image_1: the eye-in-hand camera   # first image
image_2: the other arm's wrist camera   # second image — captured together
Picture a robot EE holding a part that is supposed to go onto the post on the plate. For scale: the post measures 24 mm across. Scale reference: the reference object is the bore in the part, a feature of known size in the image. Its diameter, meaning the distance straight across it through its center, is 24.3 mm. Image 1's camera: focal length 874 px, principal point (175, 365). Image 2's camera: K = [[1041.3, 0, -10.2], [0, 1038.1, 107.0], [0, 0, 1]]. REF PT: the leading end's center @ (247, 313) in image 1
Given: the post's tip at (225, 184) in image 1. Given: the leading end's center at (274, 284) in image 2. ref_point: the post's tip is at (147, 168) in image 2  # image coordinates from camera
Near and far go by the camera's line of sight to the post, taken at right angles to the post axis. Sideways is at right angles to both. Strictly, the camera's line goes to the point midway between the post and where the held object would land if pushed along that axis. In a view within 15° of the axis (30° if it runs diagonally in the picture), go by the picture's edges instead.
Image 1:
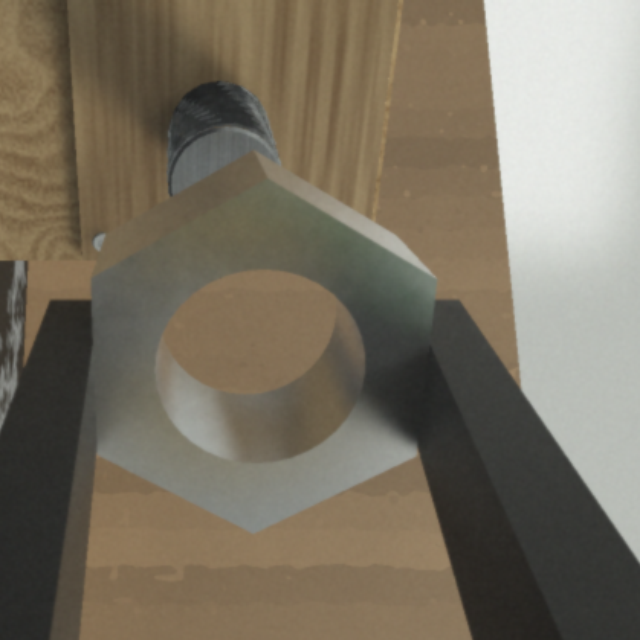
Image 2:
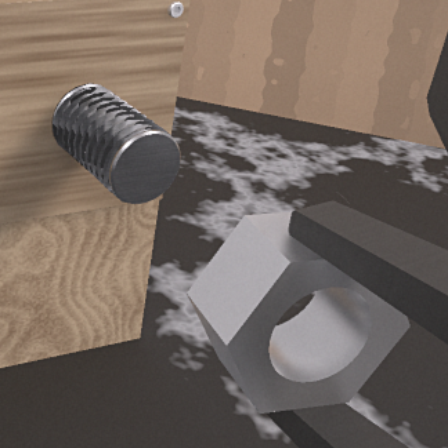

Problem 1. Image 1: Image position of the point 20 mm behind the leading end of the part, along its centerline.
(259, 369)
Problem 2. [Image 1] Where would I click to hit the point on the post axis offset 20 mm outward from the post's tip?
(230, 222)
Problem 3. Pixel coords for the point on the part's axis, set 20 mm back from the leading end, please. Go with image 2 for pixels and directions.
(319, 334)
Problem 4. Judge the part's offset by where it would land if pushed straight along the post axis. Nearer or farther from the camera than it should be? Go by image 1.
nearer
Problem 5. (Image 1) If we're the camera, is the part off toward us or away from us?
toward us
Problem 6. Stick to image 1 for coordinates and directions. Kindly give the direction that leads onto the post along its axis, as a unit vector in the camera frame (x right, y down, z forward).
[0.00, -0.52, 0.85]
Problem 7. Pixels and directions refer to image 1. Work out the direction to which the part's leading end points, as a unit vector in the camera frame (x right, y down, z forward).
[0.01, -0.38, 0.93]
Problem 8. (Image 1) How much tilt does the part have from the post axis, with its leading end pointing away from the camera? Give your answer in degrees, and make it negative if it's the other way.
9
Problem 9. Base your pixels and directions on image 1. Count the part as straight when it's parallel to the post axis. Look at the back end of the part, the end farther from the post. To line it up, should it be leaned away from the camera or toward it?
Away
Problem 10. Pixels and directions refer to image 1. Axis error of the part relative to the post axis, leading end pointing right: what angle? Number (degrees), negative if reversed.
-1
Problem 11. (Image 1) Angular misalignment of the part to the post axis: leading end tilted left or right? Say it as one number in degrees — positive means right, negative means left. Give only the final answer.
-1
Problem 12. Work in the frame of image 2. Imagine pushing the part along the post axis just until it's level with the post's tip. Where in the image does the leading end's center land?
(136, 170)
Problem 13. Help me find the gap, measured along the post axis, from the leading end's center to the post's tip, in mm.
62 mm
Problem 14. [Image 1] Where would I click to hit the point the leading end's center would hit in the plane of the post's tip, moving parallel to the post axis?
(226, 167)
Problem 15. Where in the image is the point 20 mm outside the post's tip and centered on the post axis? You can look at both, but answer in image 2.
(186, 200)
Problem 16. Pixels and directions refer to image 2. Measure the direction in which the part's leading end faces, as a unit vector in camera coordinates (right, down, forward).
[-0.25, -0.39, 0.89]
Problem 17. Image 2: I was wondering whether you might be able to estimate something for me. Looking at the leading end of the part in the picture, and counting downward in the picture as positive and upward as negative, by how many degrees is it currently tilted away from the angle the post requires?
-6°
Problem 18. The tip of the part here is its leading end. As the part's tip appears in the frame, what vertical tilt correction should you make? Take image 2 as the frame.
Tip tilted down
